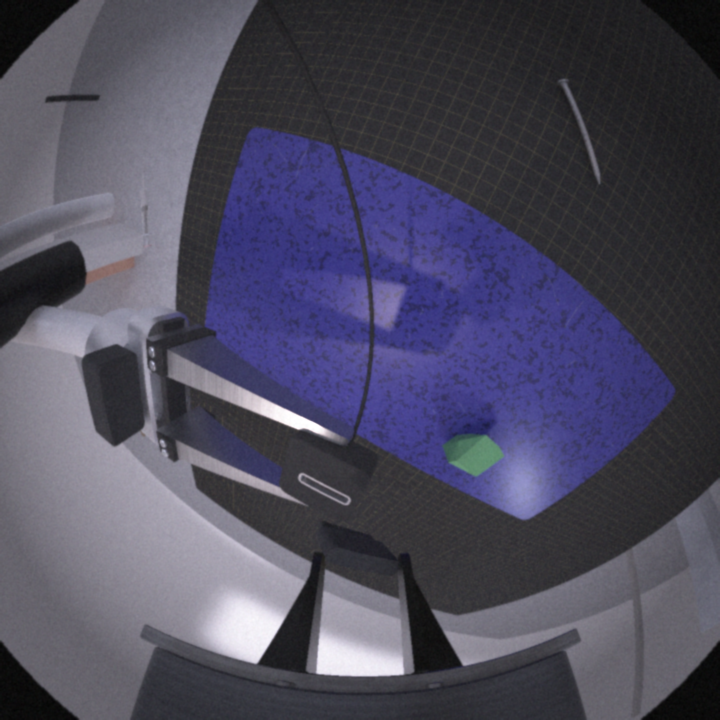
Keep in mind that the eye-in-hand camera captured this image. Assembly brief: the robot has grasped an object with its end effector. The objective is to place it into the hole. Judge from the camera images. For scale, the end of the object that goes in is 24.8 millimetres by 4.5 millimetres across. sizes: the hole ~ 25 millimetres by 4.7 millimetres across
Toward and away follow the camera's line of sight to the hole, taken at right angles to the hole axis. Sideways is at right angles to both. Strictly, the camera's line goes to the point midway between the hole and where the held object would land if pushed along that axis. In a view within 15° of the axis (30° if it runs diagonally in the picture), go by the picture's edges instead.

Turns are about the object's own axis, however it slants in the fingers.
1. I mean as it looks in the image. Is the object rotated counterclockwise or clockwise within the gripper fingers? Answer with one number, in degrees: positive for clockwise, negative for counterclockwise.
24.8

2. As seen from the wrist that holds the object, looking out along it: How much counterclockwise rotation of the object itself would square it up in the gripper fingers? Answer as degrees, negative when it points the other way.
24.8

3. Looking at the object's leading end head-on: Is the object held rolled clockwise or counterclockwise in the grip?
Counterclockwise
